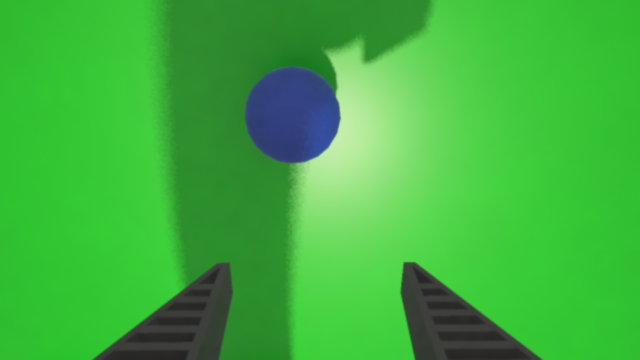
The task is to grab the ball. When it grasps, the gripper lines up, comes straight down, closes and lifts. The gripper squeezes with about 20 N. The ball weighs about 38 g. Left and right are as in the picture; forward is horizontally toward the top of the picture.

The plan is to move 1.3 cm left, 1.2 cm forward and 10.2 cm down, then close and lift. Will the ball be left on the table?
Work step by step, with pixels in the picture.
Open fingertips: [238, 133] and [345, 133]
Their height above the table: 2.7 cm
Way in: clear.
The fingers overlap it by 2.2 cm from their tips.
Width at the pads: 4.8 cm
Once gripped, the pads press on it about 15° from head-on.
Weight: about 38 g
Center of mass: [292, 115], 0.9 cm horizontally from the middle of where it's gripped
The pads can hold that.
Answer: No

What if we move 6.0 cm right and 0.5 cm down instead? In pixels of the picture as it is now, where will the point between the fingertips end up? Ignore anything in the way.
[492, 266]

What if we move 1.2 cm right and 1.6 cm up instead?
[357, 313]
